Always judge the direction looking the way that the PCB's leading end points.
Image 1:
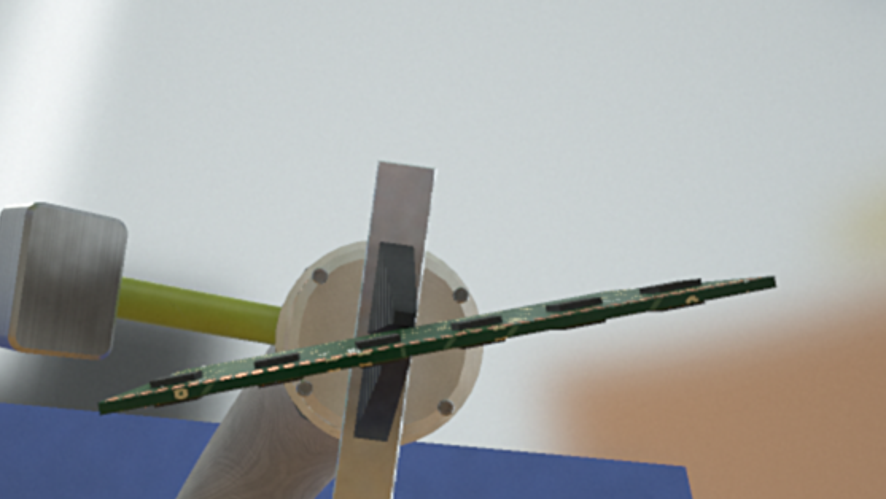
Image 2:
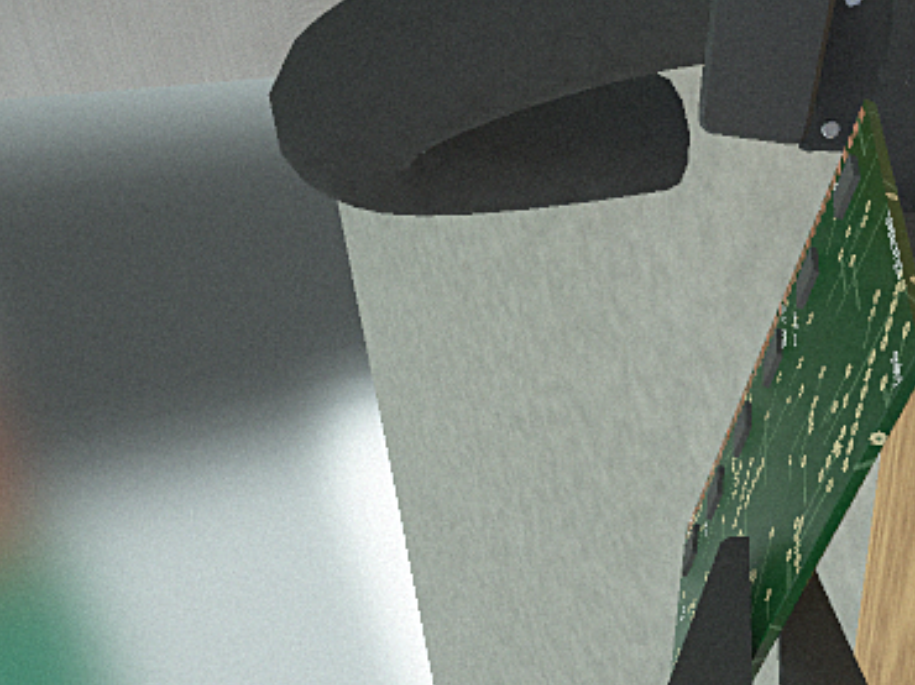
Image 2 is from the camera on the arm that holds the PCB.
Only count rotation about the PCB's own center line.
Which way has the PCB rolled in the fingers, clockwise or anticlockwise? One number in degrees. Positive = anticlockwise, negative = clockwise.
-18.4
